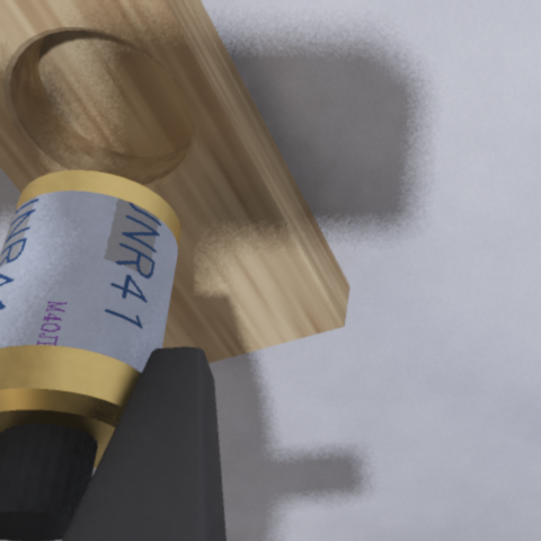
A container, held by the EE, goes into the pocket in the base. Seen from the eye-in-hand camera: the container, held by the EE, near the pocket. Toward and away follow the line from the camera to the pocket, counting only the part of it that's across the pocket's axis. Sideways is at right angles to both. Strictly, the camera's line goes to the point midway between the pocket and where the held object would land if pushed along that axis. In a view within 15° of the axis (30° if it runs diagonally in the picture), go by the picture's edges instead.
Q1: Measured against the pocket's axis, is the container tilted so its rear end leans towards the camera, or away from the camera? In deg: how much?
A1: 11.1 degrees away
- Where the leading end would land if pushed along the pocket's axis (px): (155, 134)

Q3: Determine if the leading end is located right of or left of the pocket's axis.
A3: Right
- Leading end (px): (105, 212)
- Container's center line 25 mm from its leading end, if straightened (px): (46, 302)
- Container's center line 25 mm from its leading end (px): (75, 335)
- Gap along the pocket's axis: 30 mm

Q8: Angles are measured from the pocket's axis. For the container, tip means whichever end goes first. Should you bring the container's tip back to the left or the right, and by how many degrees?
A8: The right, 13.5°
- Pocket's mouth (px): (102, 115)
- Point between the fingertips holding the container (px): (77, 369)
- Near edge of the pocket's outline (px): (144, 55)
